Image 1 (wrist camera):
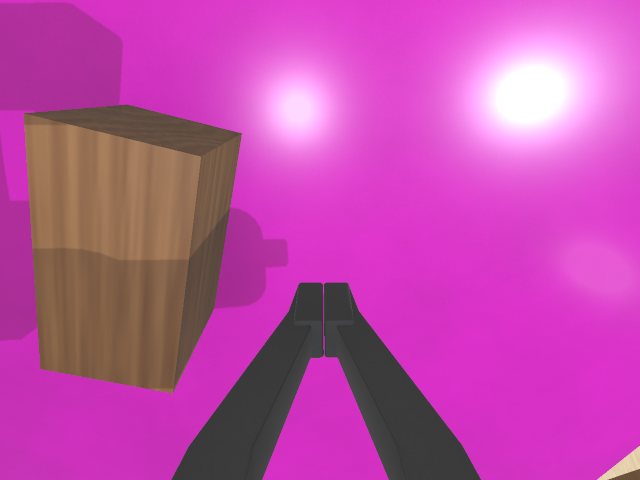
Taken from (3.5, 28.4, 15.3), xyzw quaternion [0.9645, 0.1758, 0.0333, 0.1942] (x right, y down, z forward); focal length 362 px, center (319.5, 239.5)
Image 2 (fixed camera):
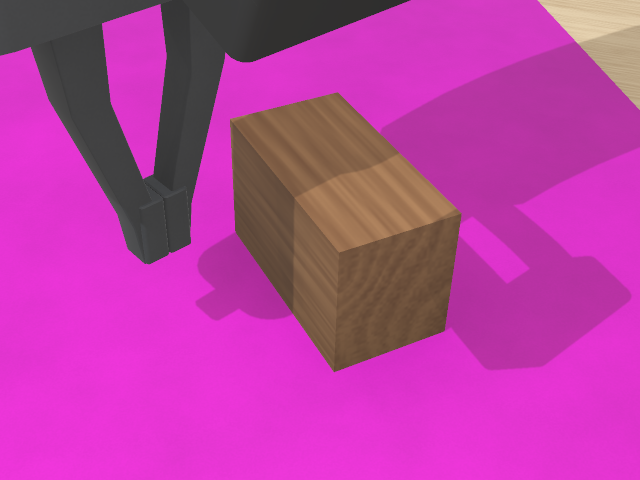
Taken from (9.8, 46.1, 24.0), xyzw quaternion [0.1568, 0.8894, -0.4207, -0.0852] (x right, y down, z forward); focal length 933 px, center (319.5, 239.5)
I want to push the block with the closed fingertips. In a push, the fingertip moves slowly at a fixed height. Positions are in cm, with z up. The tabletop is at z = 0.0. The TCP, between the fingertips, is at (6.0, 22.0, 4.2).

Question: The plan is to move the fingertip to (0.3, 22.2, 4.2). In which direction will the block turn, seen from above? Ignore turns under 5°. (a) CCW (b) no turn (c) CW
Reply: a

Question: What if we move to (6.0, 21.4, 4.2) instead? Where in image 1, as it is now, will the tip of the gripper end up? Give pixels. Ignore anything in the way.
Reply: (316, 311)
